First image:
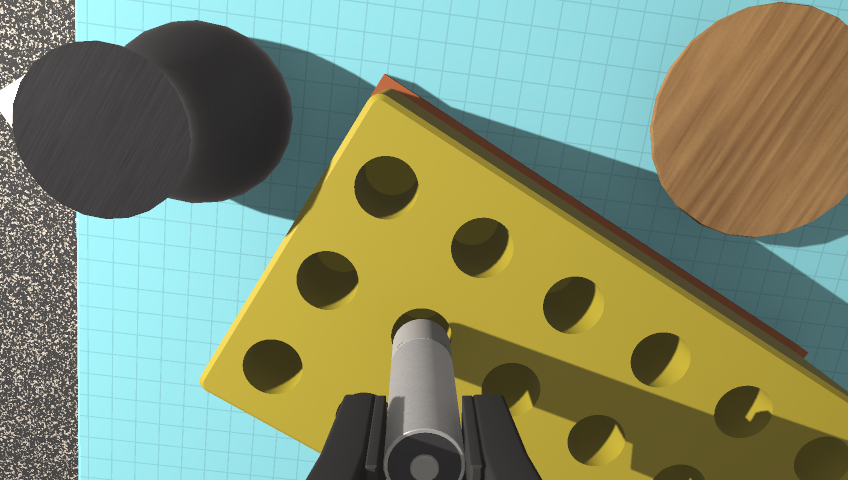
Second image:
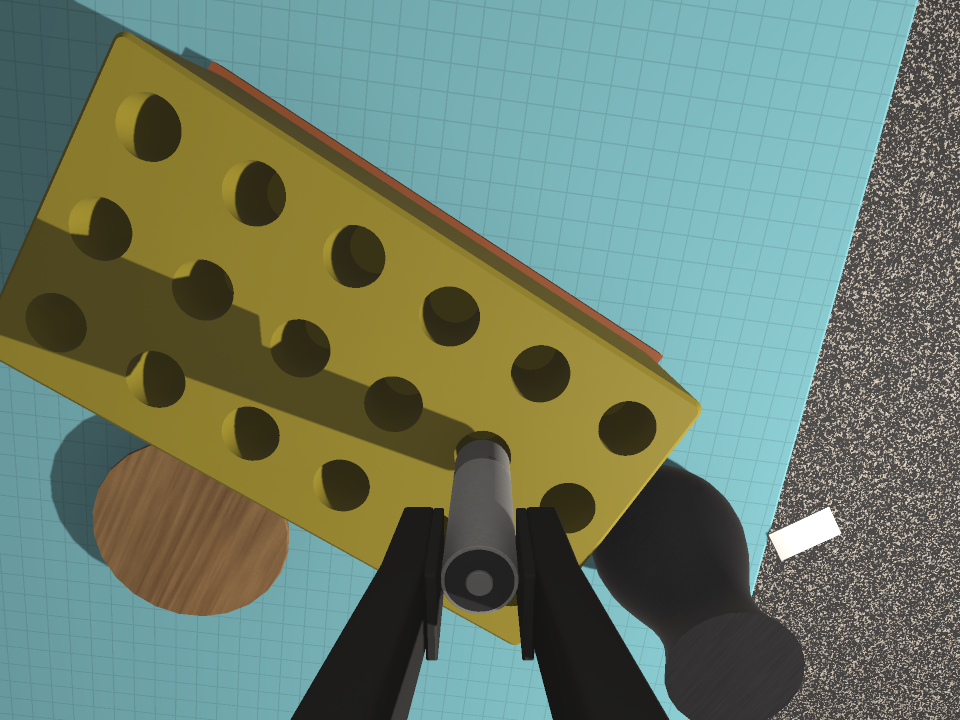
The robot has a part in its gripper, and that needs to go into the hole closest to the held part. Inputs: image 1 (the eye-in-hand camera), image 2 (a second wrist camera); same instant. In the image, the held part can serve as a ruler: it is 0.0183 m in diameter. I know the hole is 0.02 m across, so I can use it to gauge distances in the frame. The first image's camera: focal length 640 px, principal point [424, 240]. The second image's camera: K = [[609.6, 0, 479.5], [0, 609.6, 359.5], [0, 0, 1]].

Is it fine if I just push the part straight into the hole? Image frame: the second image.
Yes. It's lined up and straight, so guide it straight in.
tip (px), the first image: [421, 345]
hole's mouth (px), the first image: [421, 336]
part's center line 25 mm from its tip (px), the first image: [422, 381]
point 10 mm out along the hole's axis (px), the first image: [421, 349]
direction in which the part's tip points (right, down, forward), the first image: [-0.01, -0.25, 0.97]
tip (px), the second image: [482, 464]
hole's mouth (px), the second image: [482, 457]
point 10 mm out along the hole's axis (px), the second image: [482, 470]
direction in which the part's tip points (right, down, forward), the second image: [0.01, -0.25, 0.97]
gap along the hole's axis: 6.3 mm
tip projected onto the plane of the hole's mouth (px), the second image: [482, 457]
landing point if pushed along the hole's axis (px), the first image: [421, 337]
